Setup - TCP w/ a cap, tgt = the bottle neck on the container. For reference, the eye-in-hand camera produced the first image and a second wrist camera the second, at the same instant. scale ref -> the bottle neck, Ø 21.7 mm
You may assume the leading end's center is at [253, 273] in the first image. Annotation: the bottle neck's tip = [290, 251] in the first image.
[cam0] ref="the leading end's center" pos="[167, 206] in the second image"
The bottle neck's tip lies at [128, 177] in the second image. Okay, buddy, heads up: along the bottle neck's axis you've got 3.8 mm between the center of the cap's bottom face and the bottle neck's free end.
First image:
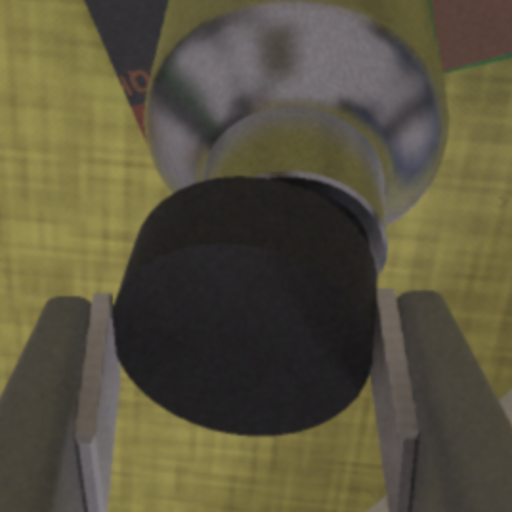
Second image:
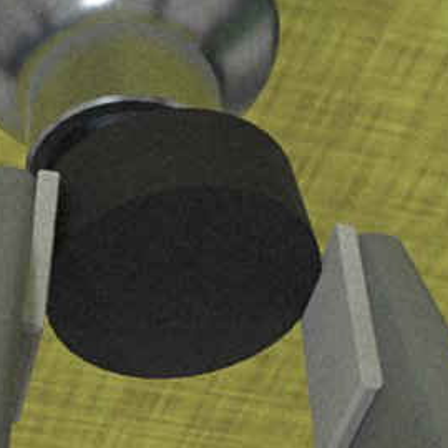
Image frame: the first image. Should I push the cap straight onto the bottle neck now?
Not yet. Tilt the cap's back end 5° right, pivoting on its leading end. Shift the cap 3.9 mm right. Then slide it straight on.
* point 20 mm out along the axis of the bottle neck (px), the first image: [285, 384]
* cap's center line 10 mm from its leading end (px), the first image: [241, 337]
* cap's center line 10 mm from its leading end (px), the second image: [182, 279]
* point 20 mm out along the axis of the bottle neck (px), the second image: [138, 325]
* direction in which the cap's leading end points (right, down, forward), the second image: [-0.14, -0.59, 0.80]
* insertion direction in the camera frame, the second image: [-0.06, -0.57, 0.82]
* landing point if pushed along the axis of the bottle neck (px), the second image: [164, 181]
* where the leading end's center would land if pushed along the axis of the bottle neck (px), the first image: [255, 250]
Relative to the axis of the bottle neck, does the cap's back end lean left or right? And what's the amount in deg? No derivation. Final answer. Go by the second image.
right, 4°
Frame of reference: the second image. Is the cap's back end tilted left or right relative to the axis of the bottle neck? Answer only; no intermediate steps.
right
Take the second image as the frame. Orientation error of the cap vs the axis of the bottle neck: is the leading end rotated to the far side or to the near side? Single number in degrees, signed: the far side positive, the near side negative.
-1
